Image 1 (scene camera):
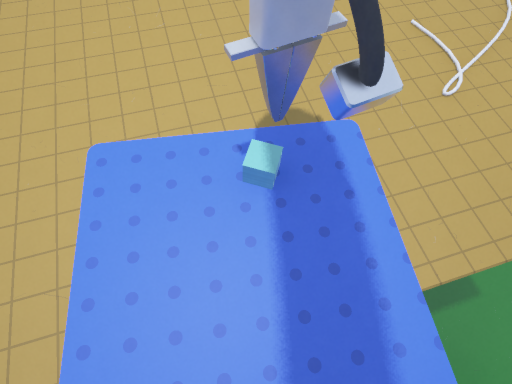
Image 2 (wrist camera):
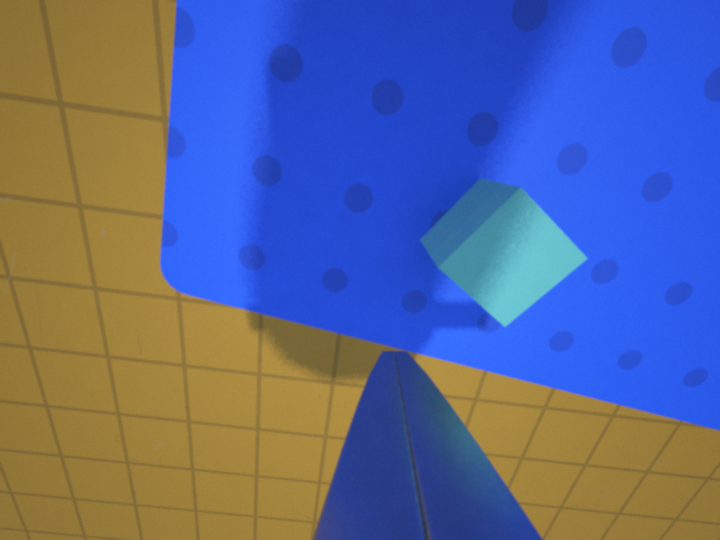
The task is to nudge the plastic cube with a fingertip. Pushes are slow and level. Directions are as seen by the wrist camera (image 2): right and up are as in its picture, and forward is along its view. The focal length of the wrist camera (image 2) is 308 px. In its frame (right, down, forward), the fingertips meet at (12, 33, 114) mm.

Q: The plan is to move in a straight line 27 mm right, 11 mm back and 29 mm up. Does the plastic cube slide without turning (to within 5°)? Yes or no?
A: Yes

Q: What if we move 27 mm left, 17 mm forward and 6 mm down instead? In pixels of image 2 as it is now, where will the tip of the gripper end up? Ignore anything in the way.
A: (325, 362)

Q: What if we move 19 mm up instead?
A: (392, 309)

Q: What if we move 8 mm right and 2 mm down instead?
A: (414, 365)

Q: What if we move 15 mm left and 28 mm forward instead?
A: (354, 342)
